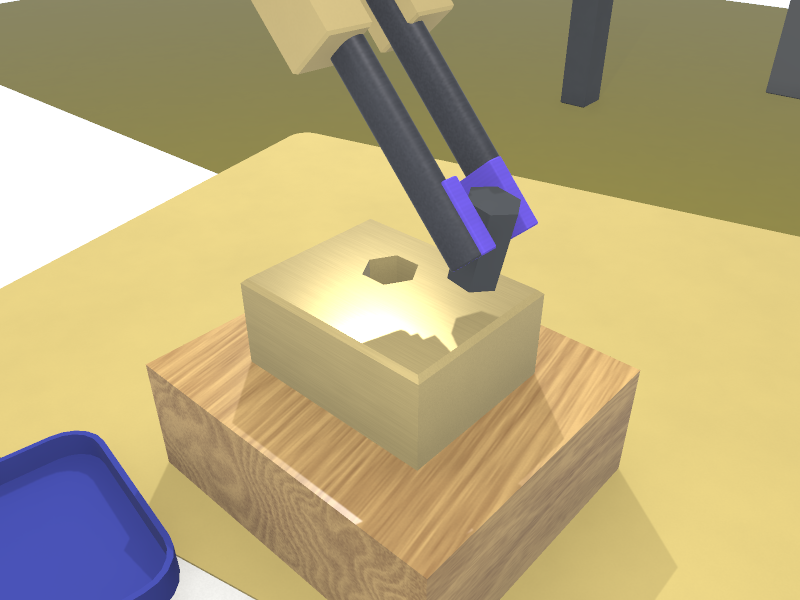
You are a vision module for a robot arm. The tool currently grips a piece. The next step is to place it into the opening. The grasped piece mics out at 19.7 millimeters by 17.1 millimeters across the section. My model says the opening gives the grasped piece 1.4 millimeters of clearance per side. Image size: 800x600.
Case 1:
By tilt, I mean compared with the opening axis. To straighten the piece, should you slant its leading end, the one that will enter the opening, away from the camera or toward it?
toward

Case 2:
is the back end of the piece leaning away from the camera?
no

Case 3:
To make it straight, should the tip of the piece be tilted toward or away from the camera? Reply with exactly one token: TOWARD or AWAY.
TOWARD

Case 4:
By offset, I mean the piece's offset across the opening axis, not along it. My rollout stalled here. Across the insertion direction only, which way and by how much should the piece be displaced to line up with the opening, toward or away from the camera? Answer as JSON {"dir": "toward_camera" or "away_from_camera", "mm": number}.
{"dir": "away_from_camera", "mm": 24.2}

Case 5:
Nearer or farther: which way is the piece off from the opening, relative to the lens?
Nearer

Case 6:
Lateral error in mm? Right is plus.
30.5 mm

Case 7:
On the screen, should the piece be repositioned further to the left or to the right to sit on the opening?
It should be repositioned further to the left.

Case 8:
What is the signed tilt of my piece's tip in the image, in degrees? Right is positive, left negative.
-9.6°
